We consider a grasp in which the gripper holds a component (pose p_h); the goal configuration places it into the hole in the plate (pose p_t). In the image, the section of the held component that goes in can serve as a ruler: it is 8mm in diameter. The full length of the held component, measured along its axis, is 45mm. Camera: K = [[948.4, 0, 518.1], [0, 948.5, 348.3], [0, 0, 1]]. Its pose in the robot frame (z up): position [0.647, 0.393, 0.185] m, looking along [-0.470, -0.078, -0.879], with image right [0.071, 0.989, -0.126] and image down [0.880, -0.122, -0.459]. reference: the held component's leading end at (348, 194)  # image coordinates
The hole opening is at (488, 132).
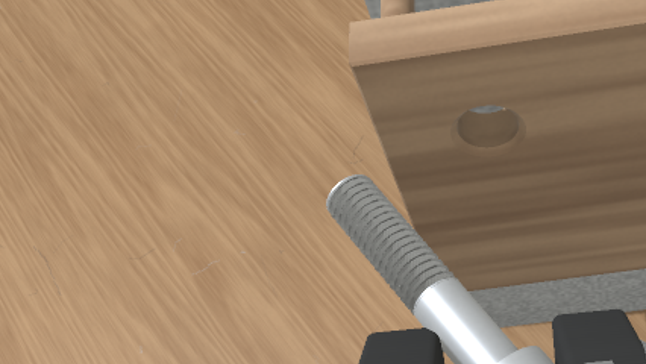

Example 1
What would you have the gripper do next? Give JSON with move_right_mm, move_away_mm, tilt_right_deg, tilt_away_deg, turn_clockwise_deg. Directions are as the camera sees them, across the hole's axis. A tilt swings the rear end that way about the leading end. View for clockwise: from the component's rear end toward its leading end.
{"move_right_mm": 20.7, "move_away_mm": -5.3, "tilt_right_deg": -33, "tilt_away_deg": 3, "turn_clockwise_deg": 0}

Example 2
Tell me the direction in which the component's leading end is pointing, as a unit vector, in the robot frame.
[-0.84, -0.55, 0.06]

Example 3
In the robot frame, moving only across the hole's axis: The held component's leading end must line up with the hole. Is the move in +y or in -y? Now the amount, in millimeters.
+y, 21.3 mm

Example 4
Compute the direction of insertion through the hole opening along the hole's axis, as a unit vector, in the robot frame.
[-1.00, 0.00, 0.00]
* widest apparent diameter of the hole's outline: 62 px
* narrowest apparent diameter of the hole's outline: 42 px
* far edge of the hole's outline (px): (486, 152)
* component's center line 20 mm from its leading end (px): (426, 286)
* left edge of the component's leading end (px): (325, 205)
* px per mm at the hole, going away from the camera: 4.6
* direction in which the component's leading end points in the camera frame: [-0.61, -0.70, 0.38]
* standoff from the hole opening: 7.0 mm
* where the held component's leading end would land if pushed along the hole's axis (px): (348, 156)
